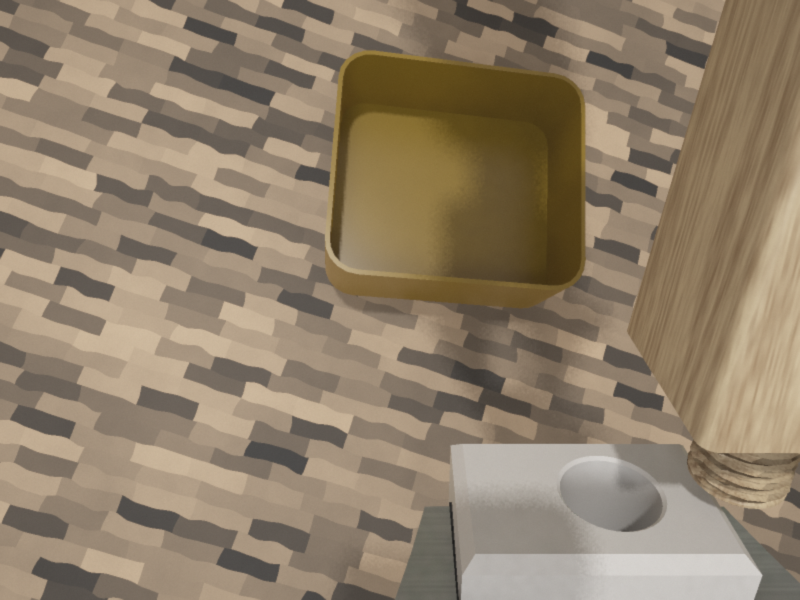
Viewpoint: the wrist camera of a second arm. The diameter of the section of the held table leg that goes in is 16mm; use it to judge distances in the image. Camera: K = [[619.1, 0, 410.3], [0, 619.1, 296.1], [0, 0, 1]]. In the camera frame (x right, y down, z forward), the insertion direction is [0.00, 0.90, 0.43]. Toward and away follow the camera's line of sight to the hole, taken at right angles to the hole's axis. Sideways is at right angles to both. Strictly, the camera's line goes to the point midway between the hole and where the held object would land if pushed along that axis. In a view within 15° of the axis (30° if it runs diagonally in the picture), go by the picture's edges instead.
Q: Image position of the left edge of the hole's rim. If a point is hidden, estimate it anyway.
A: [562, 474]

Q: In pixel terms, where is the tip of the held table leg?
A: [735, 476]

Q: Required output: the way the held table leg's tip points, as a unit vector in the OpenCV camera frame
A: [0.00, 0.89, 0.45]

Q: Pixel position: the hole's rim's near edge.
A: [598, 524]

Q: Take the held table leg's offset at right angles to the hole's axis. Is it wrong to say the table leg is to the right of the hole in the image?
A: No

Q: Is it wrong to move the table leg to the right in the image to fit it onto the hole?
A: Yes

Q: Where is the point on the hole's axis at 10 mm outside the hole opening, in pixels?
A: [619, 445]

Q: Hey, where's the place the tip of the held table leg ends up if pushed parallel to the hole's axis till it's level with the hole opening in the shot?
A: [730, 493]

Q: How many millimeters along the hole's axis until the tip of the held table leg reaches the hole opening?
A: 4 mm

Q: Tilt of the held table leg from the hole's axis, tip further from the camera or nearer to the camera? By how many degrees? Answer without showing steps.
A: 1° further

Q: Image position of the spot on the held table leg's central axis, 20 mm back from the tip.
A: [765, 378]

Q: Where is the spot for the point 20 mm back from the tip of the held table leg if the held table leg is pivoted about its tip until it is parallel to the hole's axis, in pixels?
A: [764, 377]

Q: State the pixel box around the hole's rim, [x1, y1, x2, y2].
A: [560, 458, 663, 528]
